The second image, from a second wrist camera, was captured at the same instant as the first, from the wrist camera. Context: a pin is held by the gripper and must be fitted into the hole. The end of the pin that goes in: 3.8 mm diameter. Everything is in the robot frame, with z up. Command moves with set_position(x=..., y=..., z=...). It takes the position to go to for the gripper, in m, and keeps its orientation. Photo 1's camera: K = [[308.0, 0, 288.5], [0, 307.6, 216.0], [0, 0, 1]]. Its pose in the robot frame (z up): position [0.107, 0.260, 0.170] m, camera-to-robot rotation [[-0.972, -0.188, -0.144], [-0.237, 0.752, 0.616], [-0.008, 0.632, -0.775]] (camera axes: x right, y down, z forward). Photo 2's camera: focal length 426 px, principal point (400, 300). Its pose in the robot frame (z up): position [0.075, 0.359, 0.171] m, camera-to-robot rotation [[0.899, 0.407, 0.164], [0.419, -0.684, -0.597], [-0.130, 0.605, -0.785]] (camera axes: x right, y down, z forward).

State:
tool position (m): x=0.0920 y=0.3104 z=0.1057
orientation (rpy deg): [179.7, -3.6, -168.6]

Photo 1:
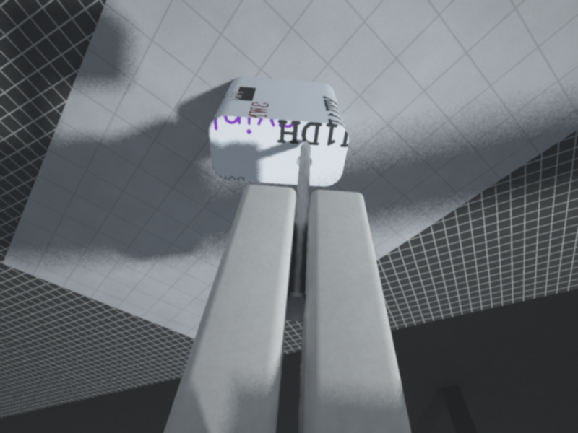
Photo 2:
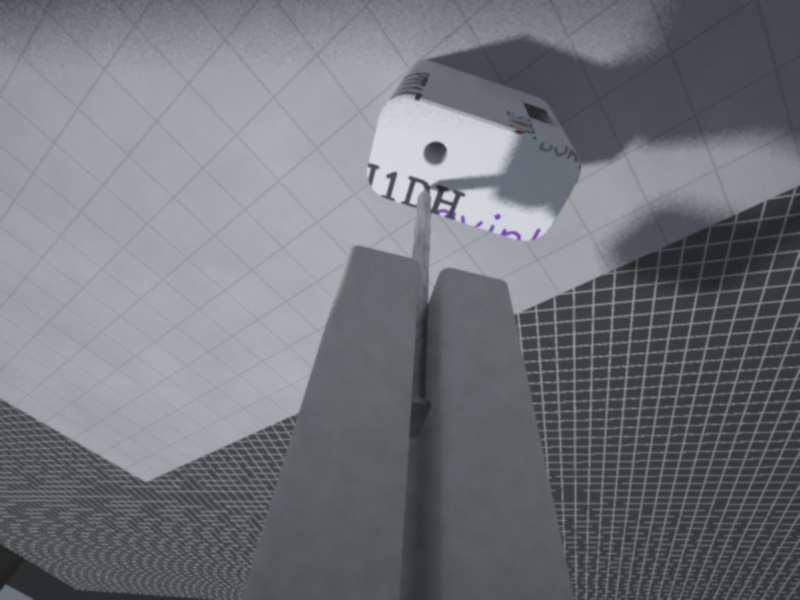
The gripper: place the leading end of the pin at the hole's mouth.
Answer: set_position(x=0.0901, y=0.3204, z=0.1043)
